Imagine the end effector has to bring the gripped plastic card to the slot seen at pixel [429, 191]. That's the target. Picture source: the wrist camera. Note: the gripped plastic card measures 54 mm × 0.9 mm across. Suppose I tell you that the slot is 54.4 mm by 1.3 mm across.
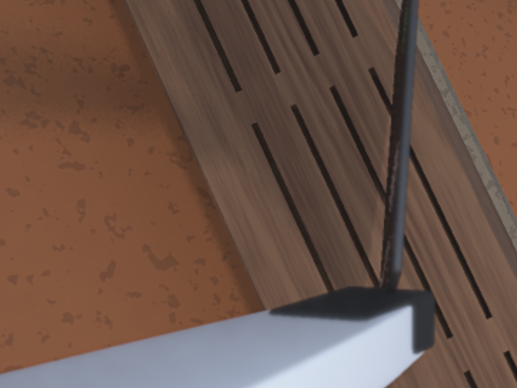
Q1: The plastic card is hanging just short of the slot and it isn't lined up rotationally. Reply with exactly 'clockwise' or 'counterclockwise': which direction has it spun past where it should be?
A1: clockwise
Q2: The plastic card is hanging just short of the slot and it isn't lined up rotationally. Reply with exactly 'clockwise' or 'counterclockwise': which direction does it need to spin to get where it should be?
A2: counterclockwise
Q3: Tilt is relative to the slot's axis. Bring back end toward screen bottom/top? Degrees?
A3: Toward screen bottom, 8°
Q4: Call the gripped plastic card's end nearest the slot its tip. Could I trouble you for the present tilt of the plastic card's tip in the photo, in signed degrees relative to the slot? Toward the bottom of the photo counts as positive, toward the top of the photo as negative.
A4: +8°
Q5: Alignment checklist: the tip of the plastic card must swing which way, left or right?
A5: right
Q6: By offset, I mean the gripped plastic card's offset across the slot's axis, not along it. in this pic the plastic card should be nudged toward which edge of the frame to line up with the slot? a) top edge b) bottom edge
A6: a
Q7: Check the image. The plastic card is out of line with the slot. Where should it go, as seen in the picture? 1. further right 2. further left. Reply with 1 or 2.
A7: 1
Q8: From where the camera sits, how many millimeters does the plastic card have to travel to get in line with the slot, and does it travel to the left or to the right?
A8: 7 mm, to the right
